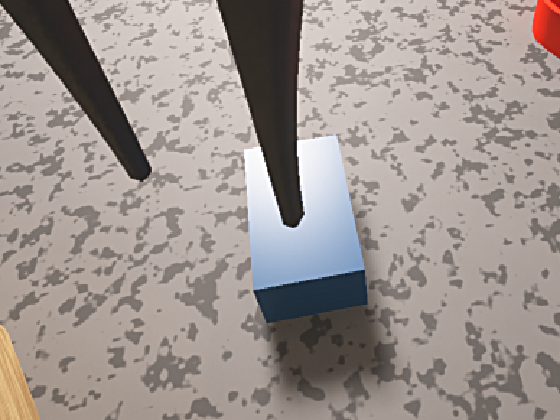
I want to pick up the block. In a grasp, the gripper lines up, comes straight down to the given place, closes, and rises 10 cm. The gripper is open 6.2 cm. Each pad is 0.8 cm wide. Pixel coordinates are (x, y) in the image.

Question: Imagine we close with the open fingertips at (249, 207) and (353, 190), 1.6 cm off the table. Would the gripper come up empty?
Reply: No
